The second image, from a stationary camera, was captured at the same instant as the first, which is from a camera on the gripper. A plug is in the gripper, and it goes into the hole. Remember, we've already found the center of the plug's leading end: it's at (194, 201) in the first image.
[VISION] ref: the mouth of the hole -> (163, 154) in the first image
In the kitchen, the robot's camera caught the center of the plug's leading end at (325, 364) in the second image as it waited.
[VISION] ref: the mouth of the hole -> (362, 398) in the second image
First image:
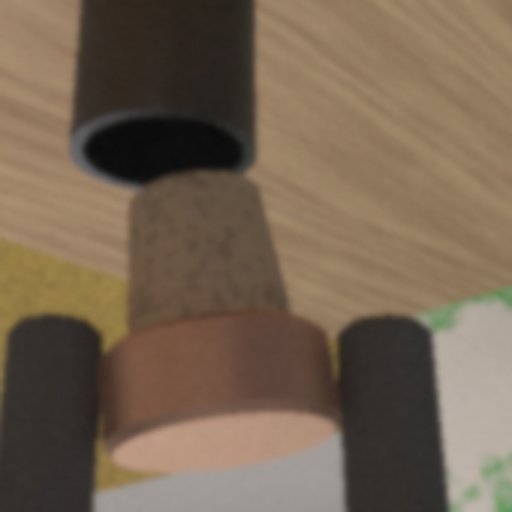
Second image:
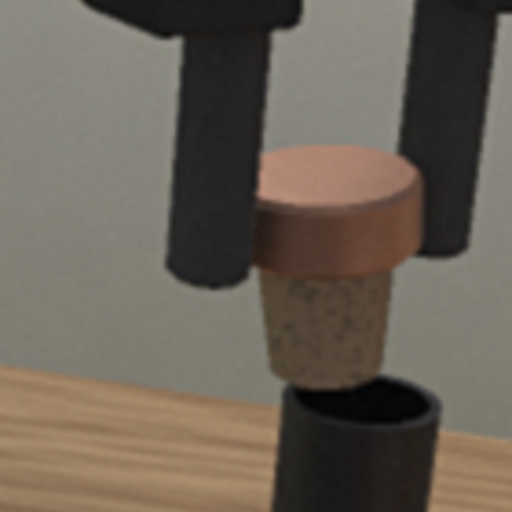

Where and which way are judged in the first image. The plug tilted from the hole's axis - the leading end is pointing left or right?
Left
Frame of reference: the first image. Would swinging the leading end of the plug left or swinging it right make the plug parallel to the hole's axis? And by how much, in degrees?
Right, 7 degrees
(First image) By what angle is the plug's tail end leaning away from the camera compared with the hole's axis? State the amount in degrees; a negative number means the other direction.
-1
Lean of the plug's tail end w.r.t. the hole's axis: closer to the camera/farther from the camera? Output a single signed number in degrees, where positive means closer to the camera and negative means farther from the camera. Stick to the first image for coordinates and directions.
+1
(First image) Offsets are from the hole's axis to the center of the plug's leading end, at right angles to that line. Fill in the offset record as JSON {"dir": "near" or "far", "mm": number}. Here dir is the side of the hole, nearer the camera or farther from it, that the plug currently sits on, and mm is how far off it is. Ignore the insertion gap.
{"dir": "far", "mm": 4.1}
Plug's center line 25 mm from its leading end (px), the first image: (221, 415)
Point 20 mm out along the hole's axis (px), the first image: (157, 321)
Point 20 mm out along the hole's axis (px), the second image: (377, 262)
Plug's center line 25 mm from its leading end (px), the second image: (325, 195)
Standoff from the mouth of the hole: 4.1 mm
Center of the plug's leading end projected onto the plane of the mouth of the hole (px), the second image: (322, 391)
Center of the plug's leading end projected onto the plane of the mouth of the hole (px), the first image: (195, 170)
